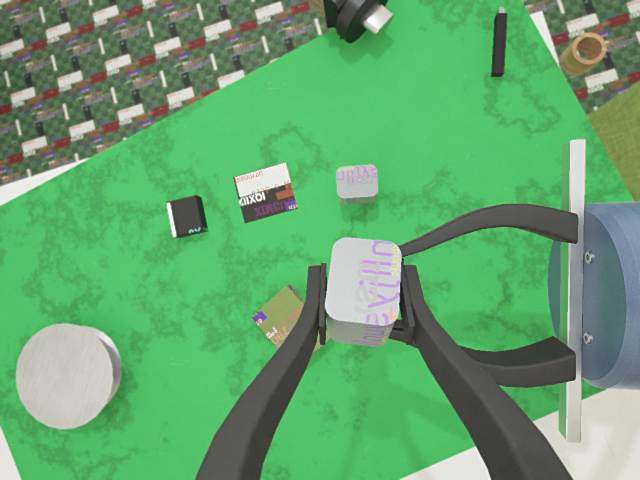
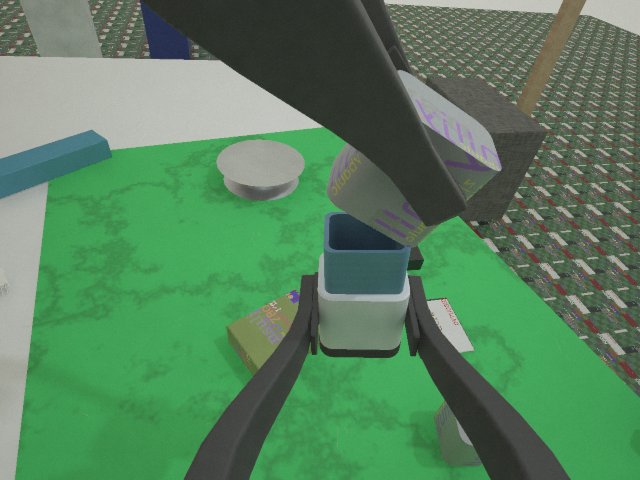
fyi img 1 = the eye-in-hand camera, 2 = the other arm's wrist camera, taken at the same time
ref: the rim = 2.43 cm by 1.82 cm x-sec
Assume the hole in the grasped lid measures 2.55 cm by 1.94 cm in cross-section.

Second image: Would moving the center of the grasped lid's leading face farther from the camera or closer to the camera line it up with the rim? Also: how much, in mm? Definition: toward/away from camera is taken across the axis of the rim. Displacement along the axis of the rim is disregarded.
0.4 mm closer

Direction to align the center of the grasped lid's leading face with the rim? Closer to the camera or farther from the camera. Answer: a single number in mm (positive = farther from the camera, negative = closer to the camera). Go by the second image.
-0.4

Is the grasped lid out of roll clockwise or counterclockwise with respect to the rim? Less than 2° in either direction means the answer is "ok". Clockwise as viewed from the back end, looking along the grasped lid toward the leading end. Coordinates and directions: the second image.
clockwise

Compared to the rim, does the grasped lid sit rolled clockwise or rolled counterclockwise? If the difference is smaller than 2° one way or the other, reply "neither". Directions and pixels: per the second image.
clockwise

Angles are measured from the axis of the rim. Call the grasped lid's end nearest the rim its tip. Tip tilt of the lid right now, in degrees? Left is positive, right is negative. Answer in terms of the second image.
+31°

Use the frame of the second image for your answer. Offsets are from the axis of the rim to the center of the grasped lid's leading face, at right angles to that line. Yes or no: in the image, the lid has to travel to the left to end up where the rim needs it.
Yes

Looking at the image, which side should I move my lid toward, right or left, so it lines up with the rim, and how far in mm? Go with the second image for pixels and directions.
Left, 1.8 mm

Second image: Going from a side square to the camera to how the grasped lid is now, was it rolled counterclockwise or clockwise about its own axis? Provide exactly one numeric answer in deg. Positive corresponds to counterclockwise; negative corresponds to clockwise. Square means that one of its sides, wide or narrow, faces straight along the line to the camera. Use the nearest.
20

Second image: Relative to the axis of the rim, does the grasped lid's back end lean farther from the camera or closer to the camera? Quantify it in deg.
1° closer

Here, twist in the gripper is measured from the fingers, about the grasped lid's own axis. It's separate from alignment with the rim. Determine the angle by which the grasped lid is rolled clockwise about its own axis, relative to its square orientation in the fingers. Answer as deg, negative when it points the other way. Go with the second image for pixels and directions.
7
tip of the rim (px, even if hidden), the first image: (360, 305)
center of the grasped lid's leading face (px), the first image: (360, 307)
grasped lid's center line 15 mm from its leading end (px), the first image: (362, 293)
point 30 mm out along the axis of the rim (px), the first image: (360, 325)
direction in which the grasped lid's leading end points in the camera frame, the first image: [0.04, 0.45, 0.89]
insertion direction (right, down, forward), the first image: [0.10, -0.07, 0.99]
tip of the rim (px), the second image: (365, 231)
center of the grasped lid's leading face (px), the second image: (374, 201)
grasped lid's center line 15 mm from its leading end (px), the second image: (409, 162)
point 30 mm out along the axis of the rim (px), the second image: (372, 135)
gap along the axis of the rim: 10.4 mm
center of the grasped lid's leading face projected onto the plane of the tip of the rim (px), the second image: (372, 230)
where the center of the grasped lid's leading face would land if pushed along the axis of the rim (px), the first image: (360, 301)
